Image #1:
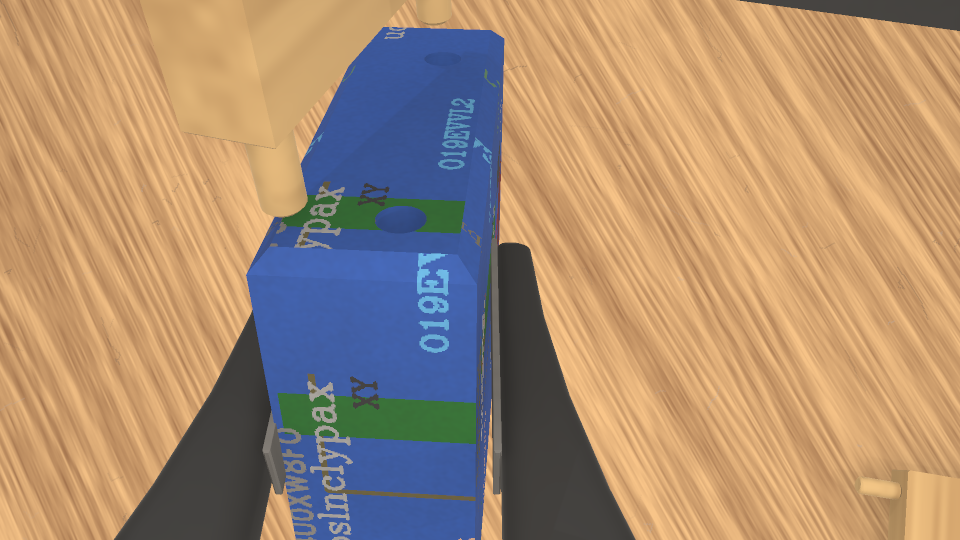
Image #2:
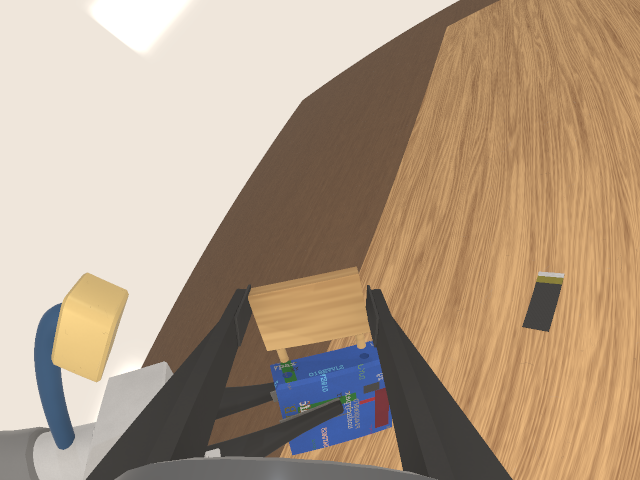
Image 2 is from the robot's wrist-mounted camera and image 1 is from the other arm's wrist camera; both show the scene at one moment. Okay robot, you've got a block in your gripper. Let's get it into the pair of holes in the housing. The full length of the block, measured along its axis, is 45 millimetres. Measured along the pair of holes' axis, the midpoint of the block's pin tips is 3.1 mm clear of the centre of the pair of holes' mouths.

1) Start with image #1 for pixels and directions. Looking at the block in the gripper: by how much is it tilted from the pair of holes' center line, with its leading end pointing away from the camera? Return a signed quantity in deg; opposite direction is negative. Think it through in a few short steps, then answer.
If it were straight, the block would be seen about 66° from end-on
It's seen about 59° from end-on
Its rear end leans 66 - 59 = 7° nearer to the camera, so its leading end points further from the camera
Final answer: 7
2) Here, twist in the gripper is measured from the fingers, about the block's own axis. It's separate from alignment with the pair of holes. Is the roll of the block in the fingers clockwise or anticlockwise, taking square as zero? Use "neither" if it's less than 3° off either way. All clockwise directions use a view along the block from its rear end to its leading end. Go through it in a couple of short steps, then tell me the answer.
Across its leading end, its midline runs from (353, 96) to (388, 102)
Square in the fingers, that would run from (353, 96) to (388, 102)
So it's rolled about 0°
Final answer: neither
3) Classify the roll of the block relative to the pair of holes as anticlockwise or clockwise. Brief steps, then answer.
Across its leading end, its midline runs from (353, 96) to (388, 102)
Matched to the pair of holes, that would run from (351, 99) to (389, 99)
So it's rolled about 15° clockwise
Final answer: Clockwise
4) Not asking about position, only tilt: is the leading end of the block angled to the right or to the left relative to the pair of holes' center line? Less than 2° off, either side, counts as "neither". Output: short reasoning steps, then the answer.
Leading end at (370, 99)
10 mm back along its center line: (360, 19)
If it were straight, that would be at (364, 14)
The difference has a component of 4.3 px to the left
At about 9.19 px/mm, that's 4.3 / 9.19 = 0.5 mm
Its rear end leans asin(0.5 / 10) = 3° that way, so its leading end points to the right
Final answer: Right
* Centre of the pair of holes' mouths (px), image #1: (425, 125)
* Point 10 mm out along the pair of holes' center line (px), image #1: (422, 43)
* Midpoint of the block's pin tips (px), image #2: (322, 354)
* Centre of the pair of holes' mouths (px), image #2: (326, 365)
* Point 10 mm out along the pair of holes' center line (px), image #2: (325, 350)
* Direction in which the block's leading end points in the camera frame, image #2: [0.22, 0.92, 0.31]
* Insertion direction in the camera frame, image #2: [0.10, 0.94, 0.31]
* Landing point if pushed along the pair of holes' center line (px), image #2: (323, 358)
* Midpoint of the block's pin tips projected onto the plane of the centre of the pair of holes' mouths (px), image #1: (372, 123)
